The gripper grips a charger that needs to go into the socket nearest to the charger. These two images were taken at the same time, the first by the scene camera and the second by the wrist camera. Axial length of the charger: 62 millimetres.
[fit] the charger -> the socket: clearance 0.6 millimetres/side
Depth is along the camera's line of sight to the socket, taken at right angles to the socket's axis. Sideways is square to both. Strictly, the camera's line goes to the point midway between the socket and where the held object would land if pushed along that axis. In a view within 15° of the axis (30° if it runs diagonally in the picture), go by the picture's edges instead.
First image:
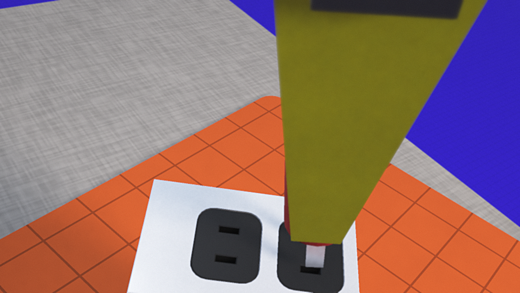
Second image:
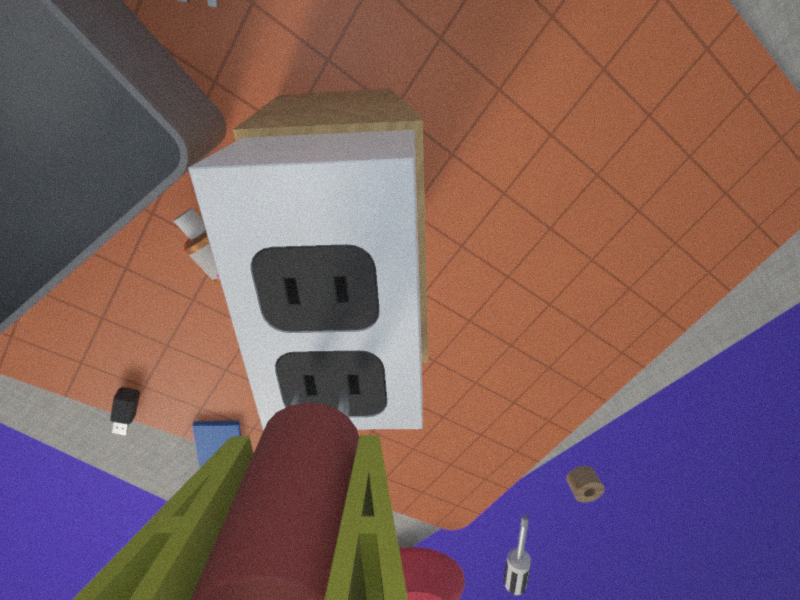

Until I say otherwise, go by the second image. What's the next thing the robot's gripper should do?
Tilt the charger's rear end 10 deg away from the viewer, pivoting on its tip. Move the charger 1.6 mm to the right and 0.7 mm toward the viewer. Then slide it straight in.

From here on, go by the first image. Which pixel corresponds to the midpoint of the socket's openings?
(310, 254)

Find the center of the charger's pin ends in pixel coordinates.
(314, 251)

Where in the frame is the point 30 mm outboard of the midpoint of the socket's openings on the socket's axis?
(329, 207)

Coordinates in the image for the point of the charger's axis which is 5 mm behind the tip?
(314, 242)

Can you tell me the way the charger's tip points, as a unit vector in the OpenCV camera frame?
[0.01, 0.72, 0.70]

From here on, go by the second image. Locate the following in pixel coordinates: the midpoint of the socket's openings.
(332, 386)

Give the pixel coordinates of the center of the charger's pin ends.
(323, 398)

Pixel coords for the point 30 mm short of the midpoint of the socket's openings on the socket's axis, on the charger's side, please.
(310, 473)

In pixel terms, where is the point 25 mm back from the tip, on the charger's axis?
(306, 461)

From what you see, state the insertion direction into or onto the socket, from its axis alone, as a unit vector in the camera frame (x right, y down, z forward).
[0.03, -0.50, 0.86]

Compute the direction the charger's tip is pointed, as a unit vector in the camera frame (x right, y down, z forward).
[-0.01, -0.36, 0.93]

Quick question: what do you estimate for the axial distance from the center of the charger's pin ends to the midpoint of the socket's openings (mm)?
5.1 mm

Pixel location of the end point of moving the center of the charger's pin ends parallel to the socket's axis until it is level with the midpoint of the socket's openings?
(326, 386)

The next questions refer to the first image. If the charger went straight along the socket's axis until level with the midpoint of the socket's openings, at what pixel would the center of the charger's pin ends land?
(311, 258)

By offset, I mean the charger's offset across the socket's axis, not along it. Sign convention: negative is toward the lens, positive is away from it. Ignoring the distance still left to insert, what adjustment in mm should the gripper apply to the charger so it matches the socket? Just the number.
1.6

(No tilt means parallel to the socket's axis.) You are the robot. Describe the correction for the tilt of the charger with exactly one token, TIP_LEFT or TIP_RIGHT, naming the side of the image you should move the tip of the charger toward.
TIP_LEFT

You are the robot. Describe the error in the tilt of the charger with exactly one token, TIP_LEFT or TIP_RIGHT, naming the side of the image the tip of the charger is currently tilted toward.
TIP_RIGHT
